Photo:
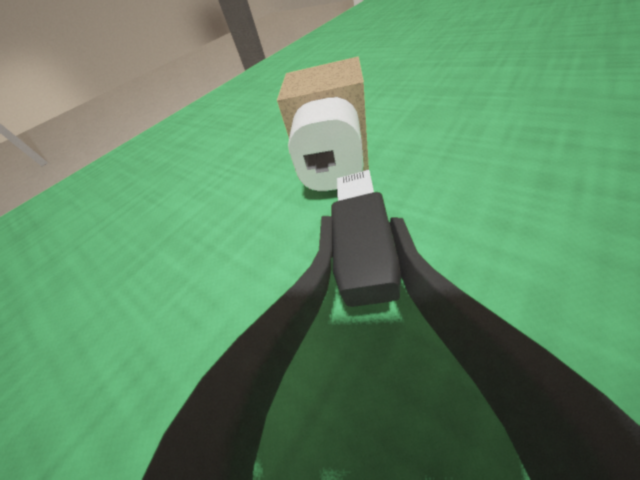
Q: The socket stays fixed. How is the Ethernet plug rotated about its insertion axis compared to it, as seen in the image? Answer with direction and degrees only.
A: counterclockwise 7 degrees
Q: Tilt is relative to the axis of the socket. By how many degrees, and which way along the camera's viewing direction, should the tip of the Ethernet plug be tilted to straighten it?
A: 2° toward the camera
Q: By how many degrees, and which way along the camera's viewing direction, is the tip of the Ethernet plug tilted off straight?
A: 2° away from the camera
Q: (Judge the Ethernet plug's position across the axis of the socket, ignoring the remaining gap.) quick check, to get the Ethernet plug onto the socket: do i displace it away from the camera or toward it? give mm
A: toward the camera, 1.0 mm
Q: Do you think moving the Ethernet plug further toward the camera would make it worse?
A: No
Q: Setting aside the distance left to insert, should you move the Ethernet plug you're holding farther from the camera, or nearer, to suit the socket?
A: Nearer
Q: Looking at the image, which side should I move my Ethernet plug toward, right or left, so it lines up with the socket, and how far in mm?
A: Left, 13.3 mm
